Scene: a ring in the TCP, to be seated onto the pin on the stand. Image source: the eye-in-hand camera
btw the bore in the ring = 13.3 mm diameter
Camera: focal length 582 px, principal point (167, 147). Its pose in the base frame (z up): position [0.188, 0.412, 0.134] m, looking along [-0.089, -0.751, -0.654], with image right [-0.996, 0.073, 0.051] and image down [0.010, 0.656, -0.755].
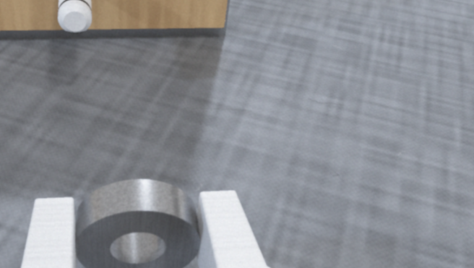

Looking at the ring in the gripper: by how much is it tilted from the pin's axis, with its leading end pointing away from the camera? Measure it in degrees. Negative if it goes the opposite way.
-6
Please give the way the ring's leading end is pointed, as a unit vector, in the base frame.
[0.01, -0.99, 0.10]
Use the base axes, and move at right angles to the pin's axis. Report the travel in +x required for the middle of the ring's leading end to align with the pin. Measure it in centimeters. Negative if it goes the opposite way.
1.5
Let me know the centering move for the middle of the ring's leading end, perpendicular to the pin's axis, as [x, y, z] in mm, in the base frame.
[15.3, 0.6, 6.1]
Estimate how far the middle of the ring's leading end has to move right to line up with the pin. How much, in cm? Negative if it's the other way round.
-1.5
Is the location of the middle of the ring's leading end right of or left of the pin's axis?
right
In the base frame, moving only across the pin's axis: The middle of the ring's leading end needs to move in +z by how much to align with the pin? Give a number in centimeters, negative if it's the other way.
0.6
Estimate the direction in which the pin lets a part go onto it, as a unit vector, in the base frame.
[0.04, -1.00, 0.00]
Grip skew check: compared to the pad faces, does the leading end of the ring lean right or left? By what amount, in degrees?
2° right
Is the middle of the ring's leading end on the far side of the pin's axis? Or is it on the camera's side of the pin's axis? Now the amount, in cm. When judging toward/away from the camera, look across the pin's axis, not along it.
0.6 cm to the far side
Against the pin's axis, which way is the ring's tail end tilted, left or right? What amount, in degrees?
2° left
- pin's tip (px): (74, 21)
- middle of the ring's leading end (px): (136, 217)
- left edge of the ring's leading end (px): (76, 219)
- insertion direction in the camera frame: [-0.12, -0.65, 0.75]
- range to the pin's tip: 21.4 cm
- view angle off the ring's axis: 54°
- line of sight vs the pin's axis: 29°
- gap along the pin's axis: 8.9 cm
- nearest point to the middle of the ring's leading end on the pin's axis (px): (73, 203)
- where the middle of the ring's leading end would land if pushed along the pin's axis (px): (118, 35)
